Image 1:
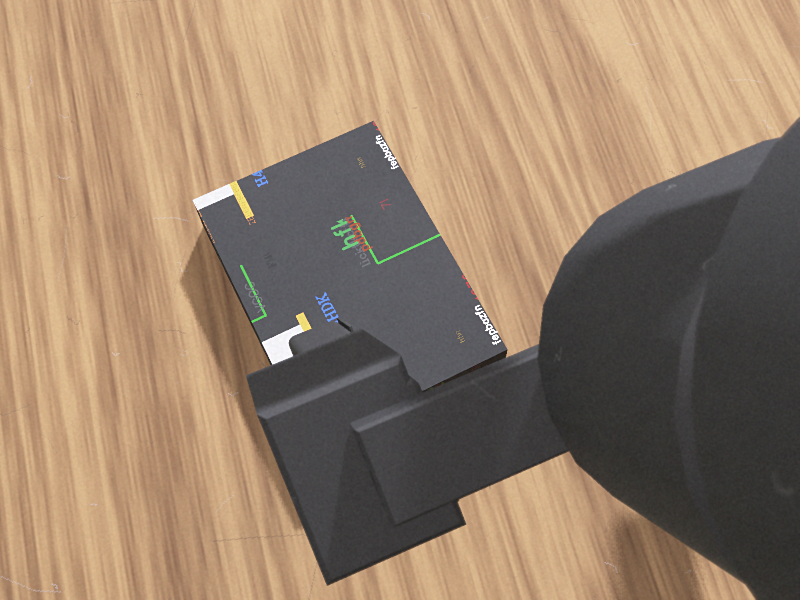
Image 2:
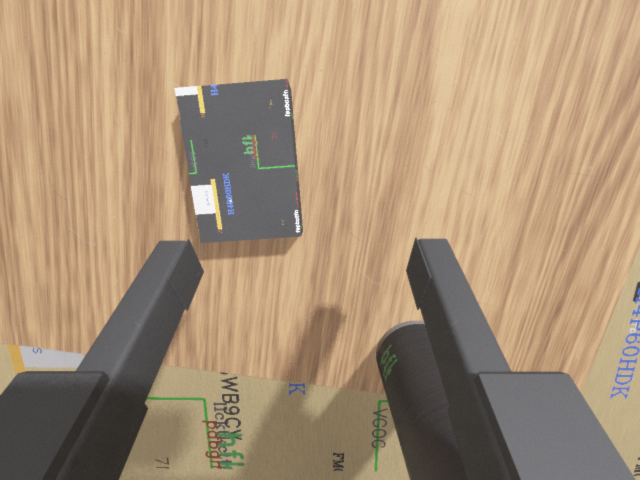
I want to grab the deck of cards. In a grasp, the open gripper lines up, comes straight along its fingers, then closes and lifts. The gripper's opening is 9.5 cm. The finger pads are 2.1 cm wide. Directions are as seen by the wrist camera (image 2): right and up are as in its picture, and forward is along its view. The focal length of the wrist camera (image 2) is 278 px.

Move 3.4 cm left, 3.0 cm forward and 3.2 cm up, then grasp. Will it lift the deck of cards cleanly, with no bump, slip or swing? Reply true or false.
false

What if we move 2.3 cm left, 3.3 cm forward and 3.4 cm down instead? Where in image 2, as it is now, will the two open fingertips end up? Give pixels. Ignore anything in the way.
[182, 313] and [350, 312]

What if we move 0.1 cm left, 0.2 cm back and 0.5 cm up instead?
[193, 244] and [410, 242]

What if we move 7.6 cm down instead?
[197, 424] and [410, 425]

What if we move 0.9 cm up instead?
[197, 236] and [410, 234]

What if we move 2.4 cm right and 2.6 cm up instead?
[250, 198] and [464, 195]

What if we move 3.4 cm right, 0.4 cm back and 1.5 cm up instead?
[272, 222] and [494, 220]
